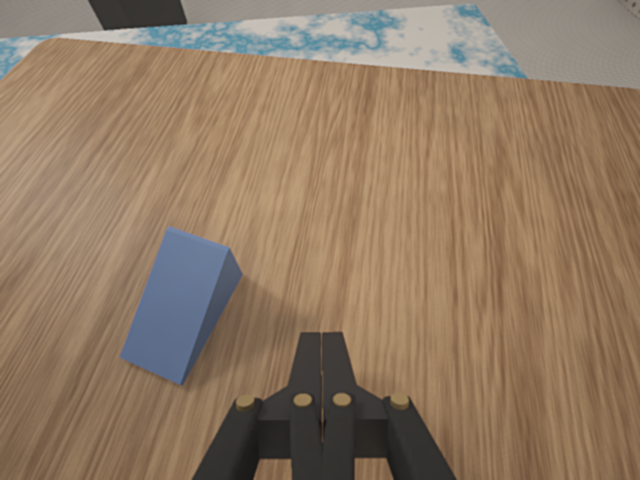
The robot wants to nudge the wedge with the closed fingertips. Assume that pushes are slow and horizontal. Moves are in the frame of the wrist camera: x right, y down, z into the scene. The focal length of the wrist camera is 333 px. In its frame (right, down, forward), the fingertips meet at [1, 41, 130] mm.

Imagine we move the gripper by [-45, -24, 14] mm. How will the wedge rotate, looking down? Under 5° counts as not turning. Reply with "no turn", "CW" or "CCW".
CCW
